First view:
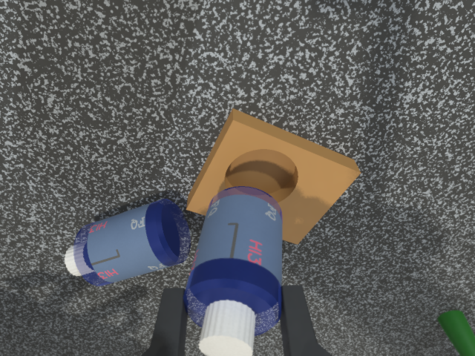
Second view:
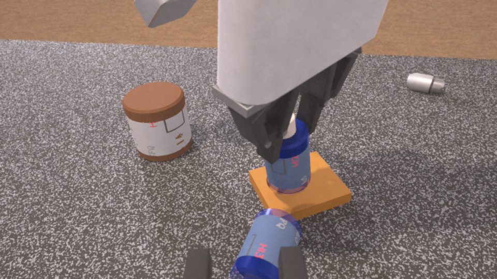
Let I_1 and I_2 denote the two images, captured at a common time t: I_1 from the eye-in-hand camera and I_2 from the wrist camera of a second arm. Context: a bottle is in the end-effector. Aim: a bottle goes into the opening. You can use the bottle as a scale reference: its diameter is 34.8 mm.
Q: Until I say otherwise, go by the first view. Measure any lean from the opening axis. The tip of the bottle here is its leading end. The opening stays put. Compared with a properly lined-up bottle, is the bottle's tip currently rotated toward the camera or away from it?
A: The tip is rotated 2.3° away from the camera.
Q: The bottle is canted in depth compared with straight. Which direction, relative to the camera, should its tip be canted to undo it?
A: Toward the camera
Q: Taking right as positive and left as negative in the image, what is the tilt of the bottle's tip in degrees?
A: 7.9°
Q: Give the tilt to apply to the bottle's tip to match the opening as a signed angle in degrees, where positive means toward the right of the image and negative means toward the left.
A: -7.9°
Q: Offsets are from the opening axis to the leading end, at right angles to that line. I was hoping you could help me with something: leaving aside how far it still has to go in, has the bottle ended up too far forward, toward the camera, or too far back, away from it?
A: back
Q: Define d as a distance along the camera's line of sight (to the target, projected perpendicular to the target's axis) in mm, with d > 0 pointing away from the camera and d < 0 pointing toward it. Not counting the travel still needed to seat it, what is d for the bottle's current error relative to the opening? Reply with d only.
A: 7.4
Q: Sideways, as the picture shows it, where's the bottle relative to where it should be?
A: Too far left
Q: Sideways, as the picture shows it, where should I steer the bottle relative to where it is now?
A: Further right
